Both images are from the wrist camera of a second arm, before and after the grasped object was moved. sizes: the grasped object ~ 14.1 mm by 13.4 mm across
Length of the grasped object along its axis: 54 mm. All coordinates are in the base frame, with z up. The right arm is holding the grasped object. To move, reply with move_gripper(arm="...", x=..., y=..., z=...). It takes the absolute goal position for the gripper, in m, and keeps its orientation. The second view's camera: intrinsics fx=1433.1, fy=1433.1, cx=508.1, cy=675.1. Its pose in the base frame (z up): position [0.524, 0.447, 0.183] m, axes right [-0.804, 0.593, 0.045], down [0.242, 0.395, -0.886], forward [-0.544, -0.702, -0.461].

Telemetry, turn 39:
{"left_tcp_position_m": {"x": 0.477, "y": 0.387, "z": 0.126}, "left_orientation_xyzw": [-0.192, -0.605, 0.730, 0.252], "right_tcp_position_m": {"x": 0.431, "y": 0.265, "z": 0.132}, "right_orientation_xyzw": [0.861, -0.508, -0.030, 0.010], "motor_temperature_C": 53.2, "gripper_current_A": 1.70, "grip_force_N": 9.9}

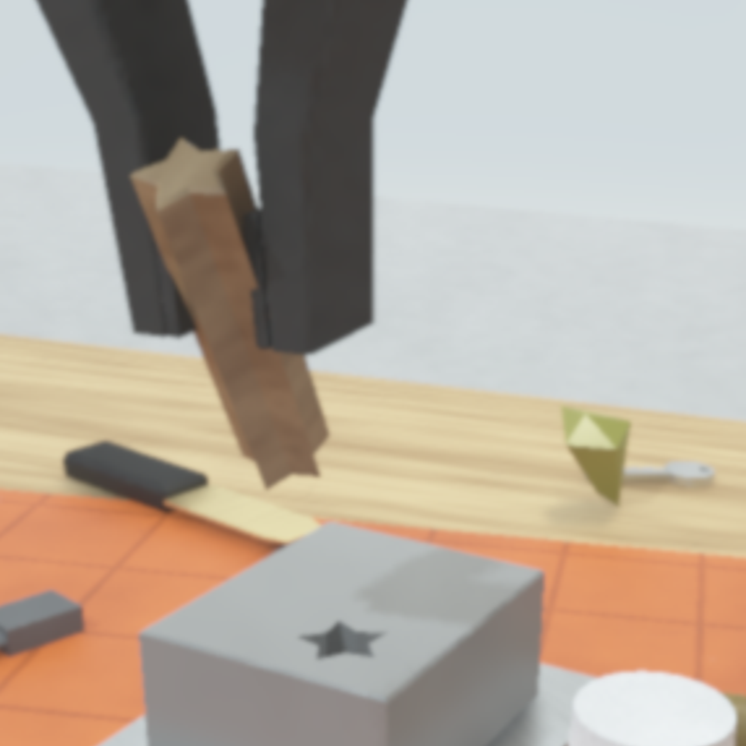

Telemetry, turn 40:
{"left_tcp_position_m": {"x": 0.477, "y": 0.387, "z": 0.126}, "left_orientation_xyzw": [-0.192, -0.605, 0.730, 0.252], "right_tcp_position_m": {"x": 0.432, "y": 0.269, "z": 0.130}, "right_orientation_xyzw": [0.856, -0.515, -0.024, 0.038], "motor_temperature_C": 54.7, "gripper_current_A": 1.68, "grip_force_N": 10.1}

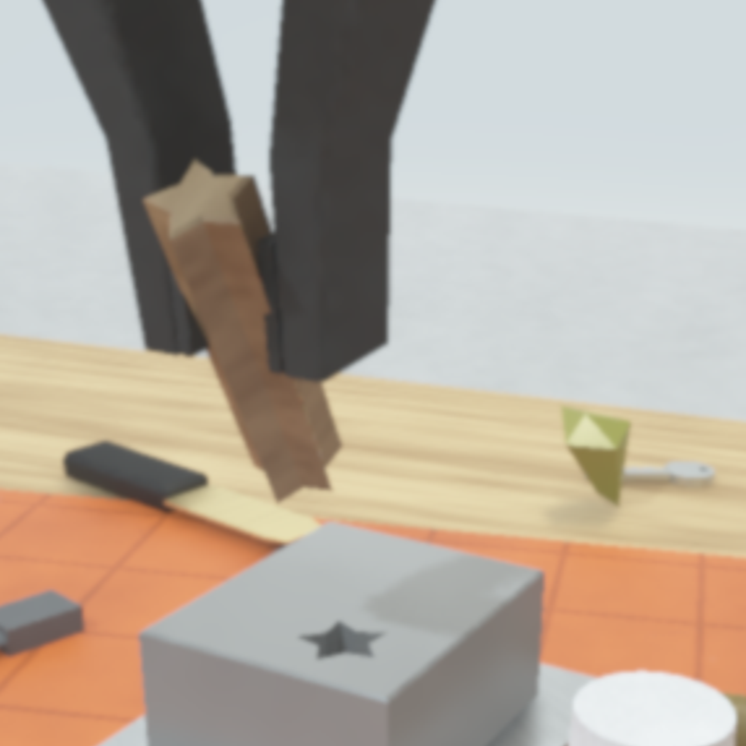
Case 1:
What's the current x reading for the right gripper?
0.432 m
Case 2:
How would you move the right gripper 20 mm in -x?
move_gripper(arm="right", x=0.412, y=0.269, z=0.130)
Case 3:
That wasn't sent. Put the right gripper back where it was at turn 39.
move_gripper(arm="right", x=0.431, y=0.265, z=0.132)
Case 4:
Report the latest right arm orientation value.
[0.856, -0.515, -0.024, 0.038]
